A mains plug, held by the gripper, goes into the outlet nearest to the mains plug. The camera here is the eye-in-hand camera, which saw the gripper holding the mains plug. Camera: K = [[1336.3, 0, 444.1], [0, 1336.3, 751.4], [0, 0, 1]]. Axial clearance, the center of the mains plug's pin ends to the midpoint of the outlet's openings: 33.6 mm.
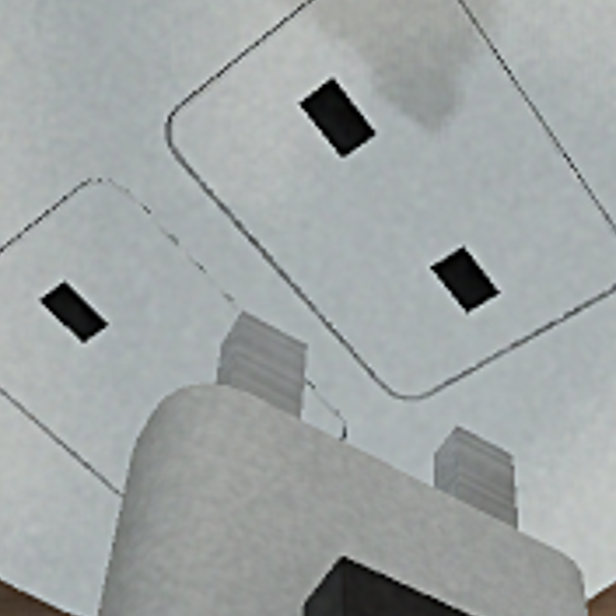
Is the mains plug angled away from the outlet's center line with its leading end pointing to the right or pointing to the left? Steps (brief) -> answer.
Leading end at (373, 398)
20 mm back along its center line: (368, 545)
If it were straight, that would be at (341, 551)
The difference has a component of 25.2 px to the right
At about 12.32 px/mm, that's 25.2 / 12.32 = 2.0 mm
Its back end leans asin(2.0 / 20) = 6° that way, so its leading end points to the left
So: Left

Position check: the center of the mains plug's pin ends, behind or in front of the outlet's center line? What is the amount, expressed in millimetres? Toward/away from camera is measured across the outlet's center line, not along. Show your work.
Leading end at (373, 398), outlet at (404, 203)
Gap along the axis ≈ 33.6 mm
Pushed straight in, it lands at (413, 200)
Its miss has a component of 4.7 px toward the viewer
Scale that way ≈ 8.7 px/mm
Offset = 4.7 / 8.7 = 0.5 mm
So: 0.5 mm in front

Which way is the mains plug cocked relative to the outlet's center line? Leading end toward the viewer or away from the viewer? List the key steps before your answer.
Leading end at (373, 398)
20 mm back along its center line: (368, 545)
If it were straight, that would be at (341, 551)
The difference has a component of 10.6 px toward the viewer
At about 8.82 px/mm, that's 10.6 / 8.82 = 1.2 mm
Its back end leans asin(1.2 / 20) = 3° that way, so its leading end points away from the viewer
So: Away

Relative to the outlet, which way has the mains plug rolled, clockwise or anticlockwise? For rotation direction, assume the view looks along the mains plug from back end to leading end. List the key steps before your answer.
Across its leading end, its midline runs from (232, 324) to (500, 466)
Matched to the outlet, that would run from (266, 286) to (464, 495)
So it's rolled about 20° anticlockwise
So: Anticlockwise

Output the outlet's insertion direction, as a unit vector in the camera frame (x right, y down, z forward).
[0.10, -0.79, 0.61]

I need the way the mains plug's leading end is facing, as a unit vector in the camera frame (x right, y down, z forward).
[-0.02, -0.77, 0.64]
